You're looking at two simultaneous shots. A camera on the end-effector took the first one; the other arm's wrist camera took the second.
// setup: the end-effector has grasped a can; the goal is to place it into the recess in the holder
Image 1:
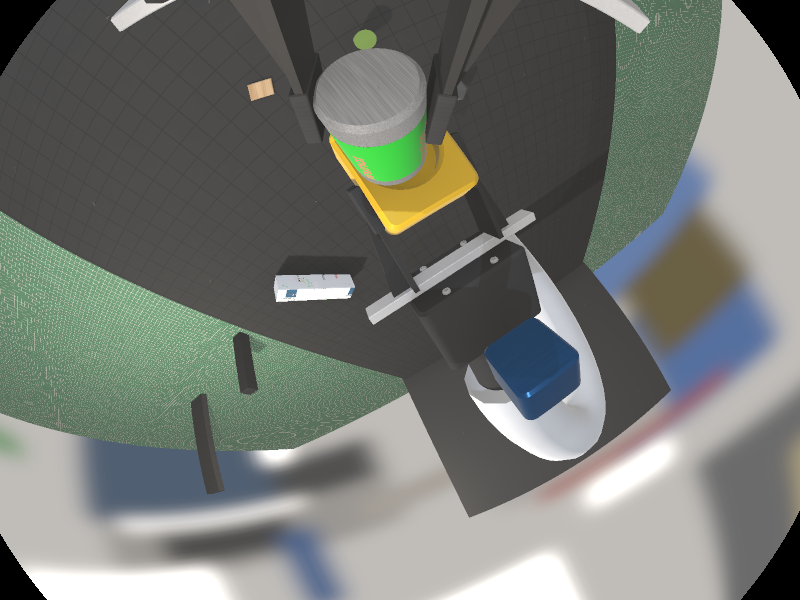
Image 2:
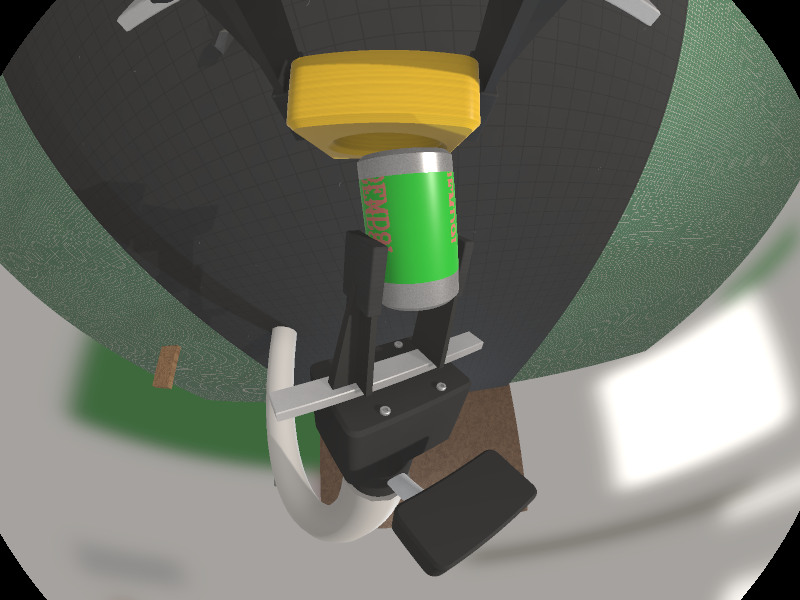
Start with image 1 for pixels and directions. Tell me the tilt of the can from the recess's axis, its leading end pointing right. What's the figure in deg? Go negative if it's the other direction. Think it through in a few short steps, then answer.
Leading end at [389, 152]
50 mm back along its center line: [370, 96]
If it were straight, that would be at [393, 96]
The difference has a component of 22.6 px left
At about 3.11 px/mm, that's 22.6 / 3.11 = 7.3 mm
Its tail end leans asin(7.3 / 50) = 8° that way, so its leading end points right
Answer: 8
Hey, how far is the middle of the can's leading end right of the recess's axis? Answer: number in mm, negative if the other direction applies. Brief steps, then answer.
Leading end at [389, 152], recess at [399, 148]
Gap along the axis ≈ 2.5 mm
Pushed straight in, it lands at [389, 154]
Its miss has a component of 9.2 px left
Scale that way ≈ 2.03 px/mm
Offset = 9.2 / 2.03 = 4.5 mm
Answer: -4.5
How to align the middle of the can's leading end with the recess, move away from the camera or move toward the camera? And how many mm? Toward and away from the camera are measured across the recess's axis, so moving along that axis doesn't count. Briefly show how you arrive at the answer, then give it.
Image 1: leading end at [389, 152], recess at [399, 148]
Image 2: leading end at [403, 153], recess at [387, 147]
Let g be the gap along the axis, d the offset away from image 1's camera, and s the offset to the right in image 1
s ≈ -4.5 mm
In image 1 it looks -3.0 mm out along the axis: 0.41 g + 0.91 d + 0.03 s = -3.0
In image 2 it looks 2.2 mm out along the axis: 0.98 g + 0.17 d - 0.12 s = 2.2
Solving: g = 2.4 mm, d = -4.2 mm
Answer: 4.2 mm away
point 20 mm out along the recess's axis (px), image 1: [402, 130]
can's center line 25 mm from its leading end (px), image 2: [410, 216]
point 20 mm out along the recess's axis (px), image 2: [386, 197]
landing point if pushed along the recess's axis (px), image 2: [403, 147]
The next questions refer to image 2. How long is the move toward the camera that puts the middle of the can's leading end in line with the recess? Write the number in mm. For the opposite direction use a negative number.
-0.6
